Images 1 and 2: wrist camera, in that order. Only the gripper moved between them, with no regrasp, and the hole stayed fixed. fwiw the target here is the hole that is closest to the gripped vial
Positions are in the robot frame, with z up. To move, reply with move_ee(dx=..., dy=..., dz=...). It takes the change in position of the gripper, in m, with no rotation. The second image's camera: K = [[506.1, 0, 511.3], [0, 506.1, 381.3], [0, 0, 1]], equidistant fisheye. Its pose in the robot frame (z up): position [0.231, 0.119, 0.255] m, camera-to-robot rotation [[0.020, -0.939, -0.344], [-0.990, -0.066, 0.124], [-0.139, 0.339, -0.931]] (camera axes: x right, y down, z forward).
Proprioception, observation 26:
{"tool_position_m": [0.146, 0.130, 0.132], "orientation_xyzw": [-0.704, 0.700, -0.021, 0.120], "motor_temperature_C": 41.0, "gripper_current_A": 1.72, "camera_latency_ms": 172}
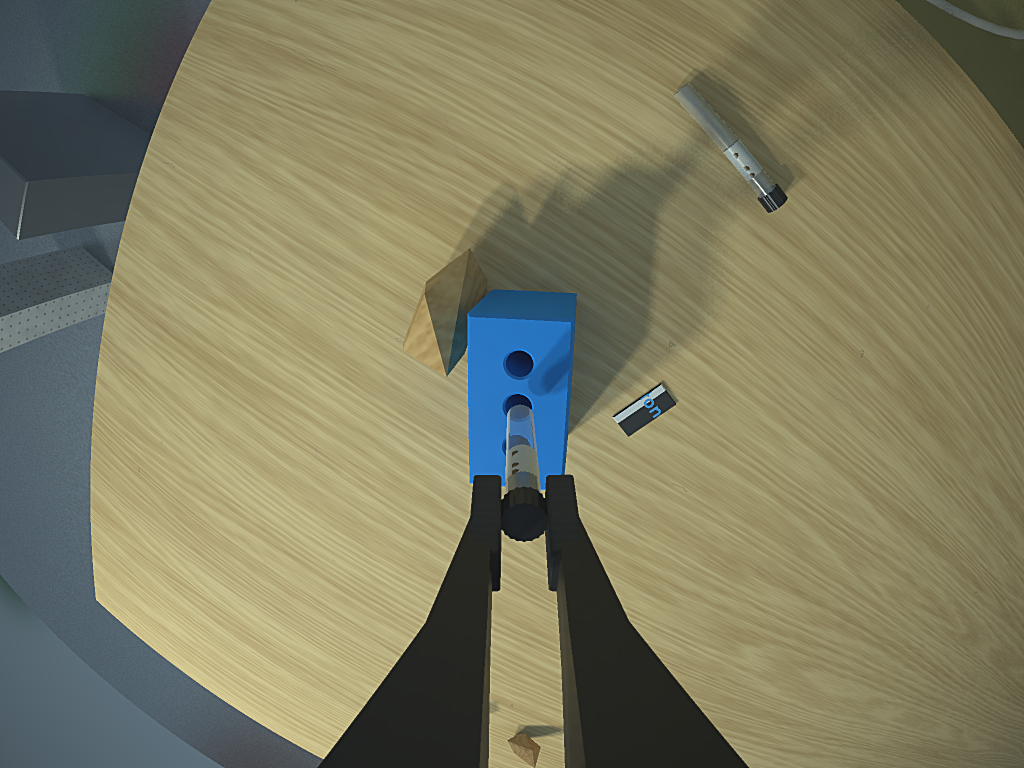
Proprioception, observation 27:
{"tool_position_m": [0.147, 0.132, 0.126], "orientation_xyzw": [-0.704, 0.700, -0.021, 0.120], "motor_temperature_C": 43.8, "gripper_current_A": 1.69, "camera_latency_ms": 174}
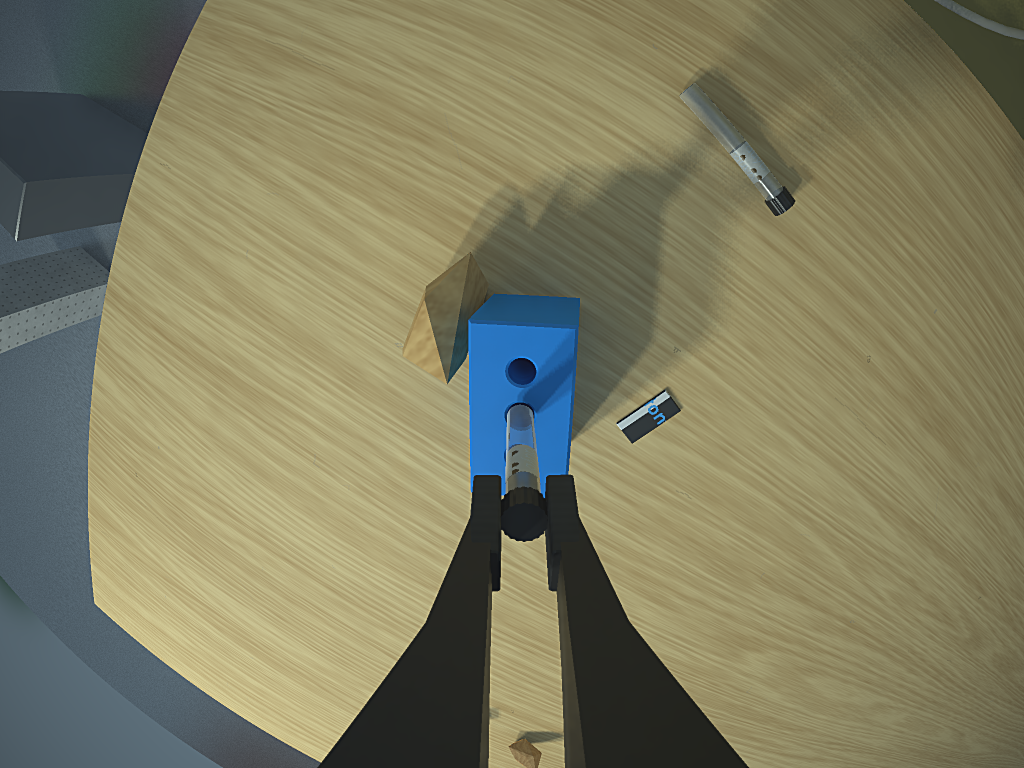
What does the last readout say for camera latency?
174 ms

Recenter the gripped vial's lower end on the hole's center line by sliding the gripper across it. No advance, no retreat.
move_ee(dx=-0.002, dy=0.000, dz=0.000)

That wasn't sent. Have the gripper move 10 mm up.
move_ee(dx=0.000, dy=0.000, dz=0.010)
